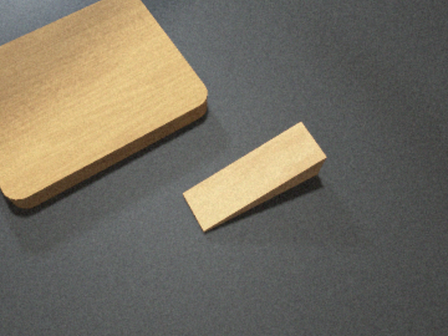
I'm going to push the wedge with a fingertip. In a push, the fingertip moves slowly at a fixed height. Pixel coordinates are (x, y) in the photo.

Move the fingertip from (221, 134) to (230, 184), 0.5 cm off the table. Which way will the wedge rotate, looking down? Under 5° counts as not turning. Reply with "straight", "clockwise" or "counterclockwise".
counterclockwise

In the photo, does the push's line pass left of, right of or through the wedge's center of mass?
Left of it

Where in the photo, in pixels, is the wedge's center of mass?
(266, 172)
